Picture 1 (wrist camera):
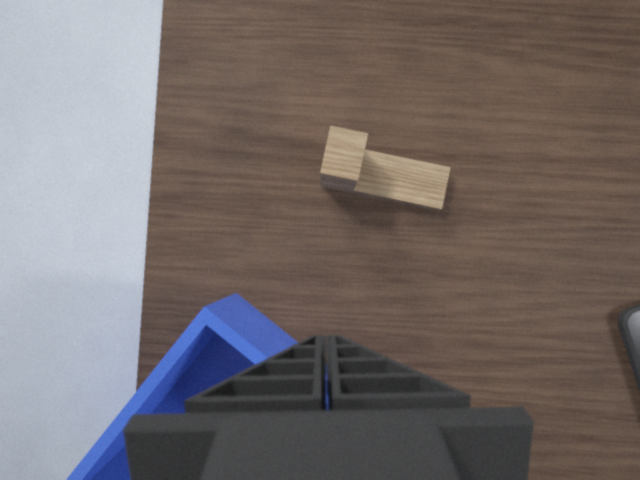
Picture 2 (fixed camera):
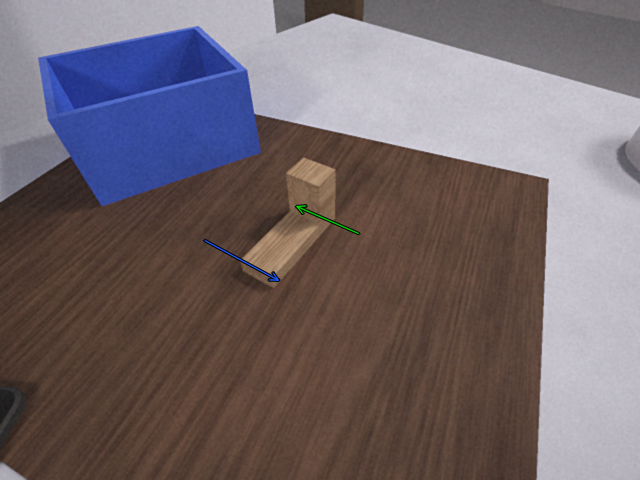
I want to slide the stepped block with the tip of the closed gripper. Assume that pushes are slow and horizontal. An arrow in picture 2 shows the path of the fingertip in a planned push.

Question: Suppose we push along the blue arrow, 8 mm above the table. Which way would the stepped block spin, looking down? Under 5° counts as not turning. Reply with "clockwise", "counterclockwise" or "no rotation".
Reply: counterclockwise

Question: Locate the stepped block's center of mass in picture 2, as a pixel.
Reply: [300, 216]
